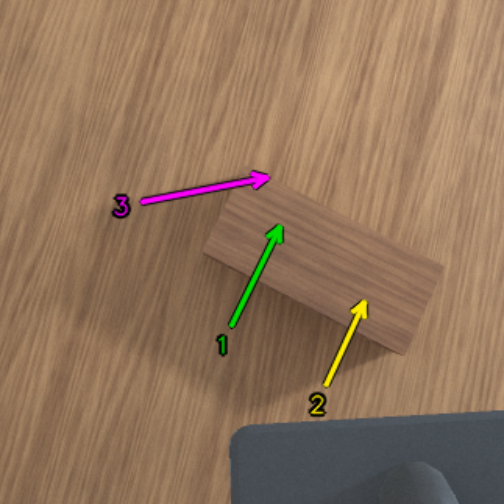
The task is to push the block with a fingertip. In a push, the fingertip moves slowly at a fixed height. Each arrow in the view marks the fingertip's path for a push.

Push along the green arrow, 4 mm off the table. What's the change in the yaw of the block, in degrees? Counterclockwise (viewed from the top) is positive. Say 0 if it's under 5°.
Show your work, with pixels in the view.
The push goes from [231, 325] to [279, 227].
In the view, it goes mostly up.
The center of mass is at [319, 260].
The push's line passes left of the center of mass.
Pushing up, left of the center of mass, turns it clockwise.
Answer: -30
